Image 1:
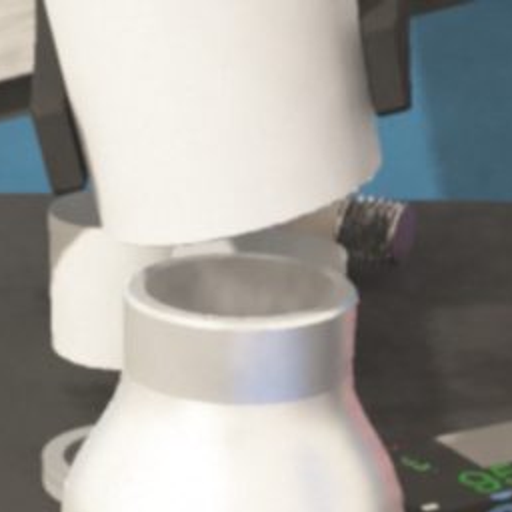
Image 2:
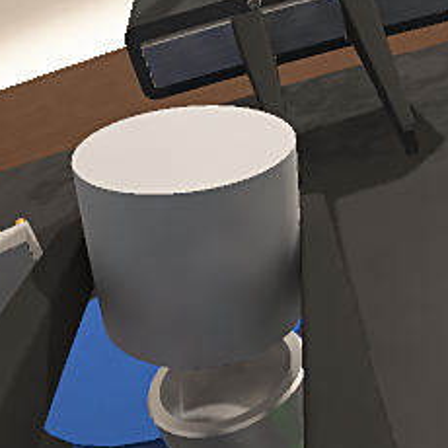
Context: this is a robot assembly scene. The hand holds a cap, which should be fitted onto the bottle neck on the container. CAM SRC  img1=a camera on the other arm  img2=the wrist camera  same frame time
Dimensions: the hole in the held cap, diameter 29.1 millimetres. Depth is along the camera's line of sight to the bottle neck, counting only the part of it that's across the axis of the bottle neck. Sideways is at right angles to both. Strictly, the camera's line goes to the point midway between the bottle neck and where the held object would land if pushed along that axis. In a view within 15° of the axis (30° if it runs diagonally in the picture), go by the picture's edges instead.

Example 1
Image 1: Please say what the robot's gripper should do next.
Swing the cap's upper end 14.0 degrees to the right, pivoting on its lower end. Move the cap 3 mm away from the viewer. Then push it straight on.
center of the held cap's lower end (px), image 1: (240, 194)
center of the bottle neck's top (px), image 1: (239, 286)
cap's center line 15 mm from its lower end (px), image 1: (212, 56)
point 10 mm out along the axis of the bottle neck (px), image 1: (242, 199)
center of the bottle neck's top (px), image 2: (224, 373)
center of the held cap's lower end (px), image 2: (203, 306)
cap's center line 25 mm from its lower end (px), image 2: (184, 162)
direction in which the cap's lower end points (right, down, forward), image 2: [0.04, 0.90, 0.44]
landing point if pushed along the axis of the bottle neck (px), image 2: (227, 360)
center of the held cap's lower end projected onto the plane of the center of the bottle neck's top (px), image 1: (237, 294)
